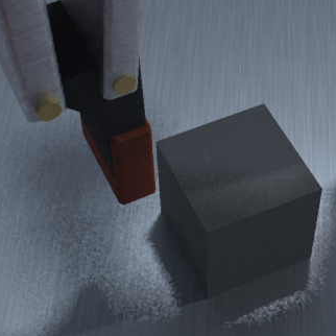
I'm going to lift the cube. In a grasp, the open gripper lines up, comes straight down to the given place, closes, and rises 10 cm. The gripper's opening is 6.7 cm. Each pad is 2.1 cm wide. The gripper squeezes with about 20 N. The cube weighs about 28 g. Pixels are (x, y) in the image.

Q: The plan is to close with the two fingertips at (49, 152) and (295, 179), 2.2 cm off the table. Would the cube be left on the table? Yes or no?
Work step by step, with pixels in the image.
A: Way in: a finger hits the cube at (300, 194).
Answer: Yes
